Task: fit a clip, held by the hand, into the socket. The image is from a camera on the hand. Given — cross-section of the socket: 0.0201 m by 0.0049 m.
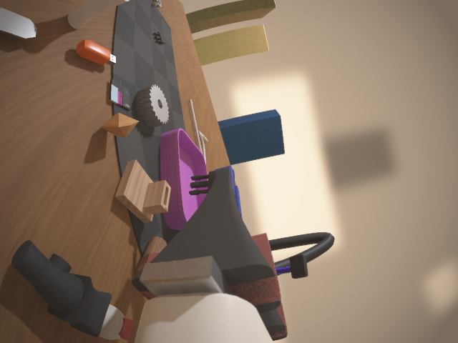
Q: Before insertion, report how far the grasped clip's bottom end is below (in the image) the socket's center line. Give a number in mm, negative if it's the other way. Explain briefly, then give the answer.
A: Tip at (190, 185), socket at (166, 195)
Gap along the axis ≈ 24.6 mm
Pushed straight in, it lands at (166, 190)
Its miss has a component of 5.1 px toward the top of the picture
Scale that way ≈ 1.08 px/mm
Offset = 5.1 / 1.08 = 4.7 mm
Answer: -4.7

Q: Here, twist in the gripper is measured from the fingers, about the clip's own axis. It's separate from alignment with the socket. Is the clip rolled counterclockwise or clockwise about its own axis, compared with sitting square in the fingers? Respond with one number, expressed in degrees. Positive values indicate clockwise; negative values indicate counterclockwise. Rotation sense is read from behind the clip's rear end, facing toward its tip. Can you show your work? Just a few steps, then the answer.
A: Across its tip, its midline runs from (189, 193) to (191, 177)
Square in the fingers, that would run from (188, 190) to (193, 180)
So it's rolled about 27° counterclockwise
Answer: -27

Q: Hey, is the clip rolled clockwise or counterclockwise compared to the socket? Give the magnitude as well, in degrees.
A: counterclockwise, 6°

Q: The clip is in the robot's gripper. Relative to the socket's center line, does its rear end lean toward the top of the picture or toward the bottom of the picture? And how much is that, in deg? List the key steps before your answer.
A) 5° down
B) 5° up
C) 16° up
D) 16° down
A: Tip at (190, 185)
30 mm back along its center line: (223, 182)
If it were straight, that would be at (222, 179)
The difference has a component of 3.0 px toward the bottom of the picture
At about 1.16 px/mm, that's 3.0 / 1.16 = 2.6 mm
Its rear end leans asin(2.6 / 30) = 5° that way, so its tip points toward the top of the picture
Answer: A

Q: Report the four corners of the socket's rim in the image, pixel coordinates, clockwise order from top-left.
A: (166, 185), (168, 188), (166, 206), (163, 203)

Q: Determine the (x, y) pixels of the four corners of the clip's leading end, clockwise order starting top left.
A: (190, 176), (192, 178), (190, 195), (188, 192)

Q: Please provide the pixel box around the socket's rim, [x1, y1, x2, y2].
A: [163, 185, 168, 206]

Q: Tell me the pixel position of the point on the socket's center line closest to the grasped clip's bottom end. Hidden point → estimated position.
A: (190, 191)

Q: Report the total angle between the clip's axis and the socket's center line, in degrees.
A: 5°
